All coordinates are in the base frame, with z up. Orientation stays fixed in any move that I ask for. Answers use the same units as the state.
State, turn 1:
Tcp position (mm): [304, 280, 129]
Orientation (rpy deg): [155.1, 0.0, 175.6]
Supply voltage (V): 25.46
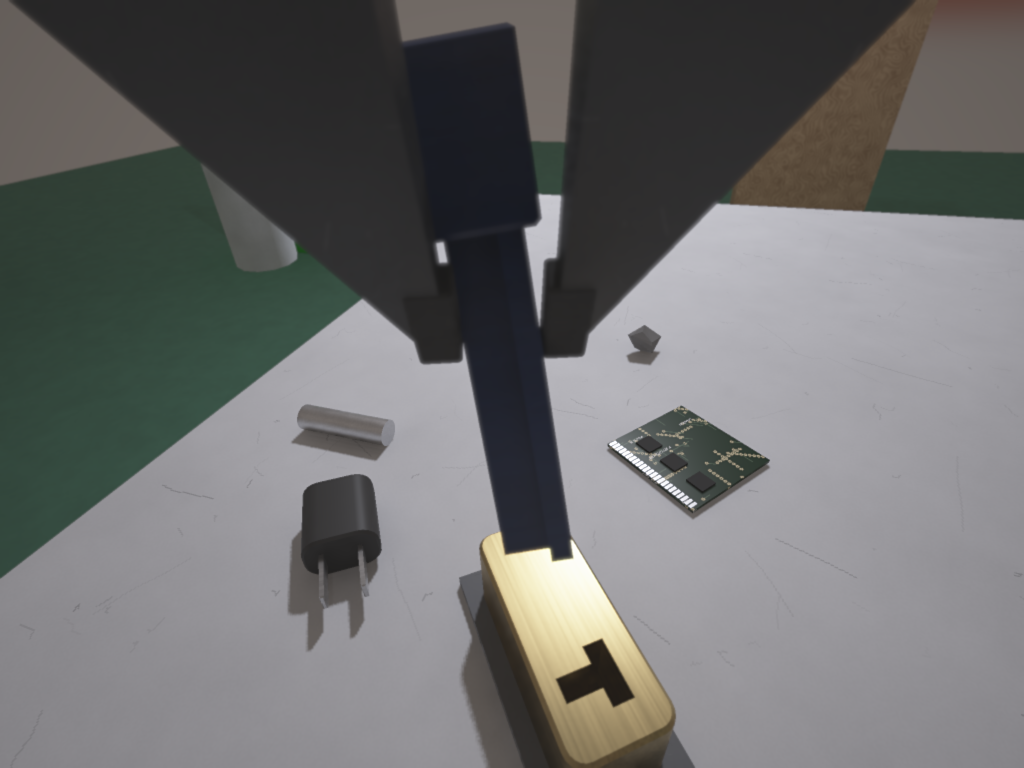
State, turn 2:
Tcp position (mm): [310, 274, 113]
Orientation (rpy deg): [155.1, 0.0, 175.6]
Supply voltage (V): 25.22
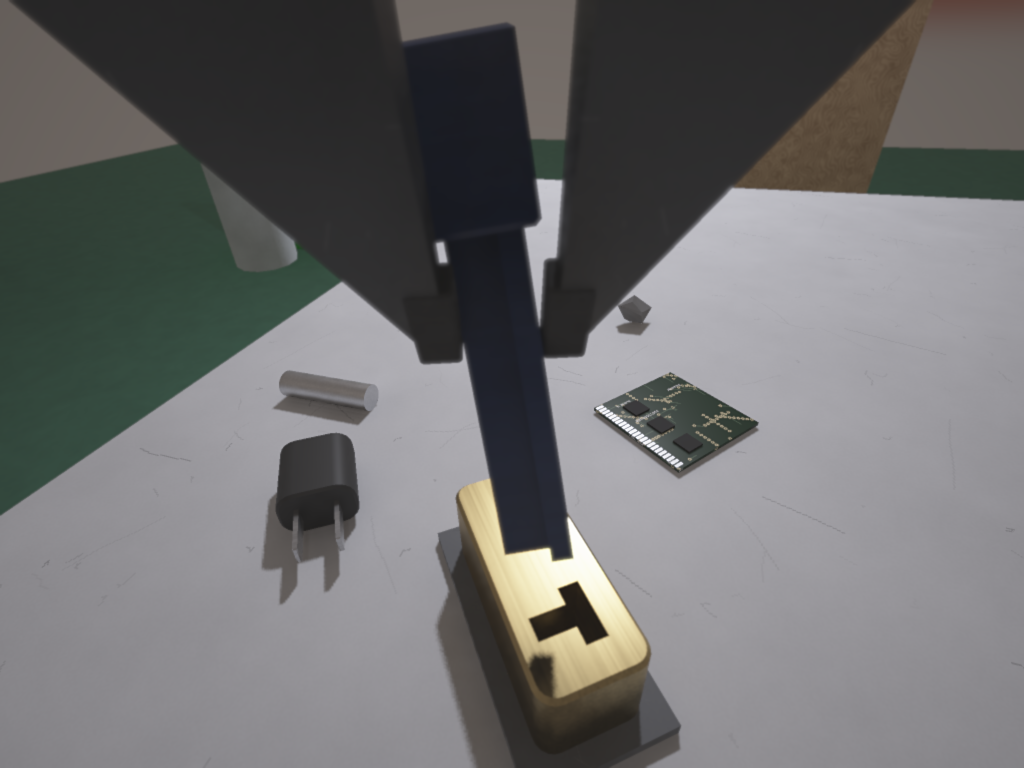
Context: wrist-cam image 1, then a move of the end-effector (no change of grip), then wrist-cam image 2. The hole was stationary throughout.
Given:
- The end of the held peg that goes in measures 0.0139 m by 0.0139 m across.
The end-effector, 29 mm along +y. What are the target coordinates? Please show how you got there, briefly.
Now at [310, 274, 113]
Move by [0, 29, 0]
x: 310 + 0 = 310
y: 274 + 29 = 303
z: 113 + 0 = 113
Answer: [310, 303, 113]
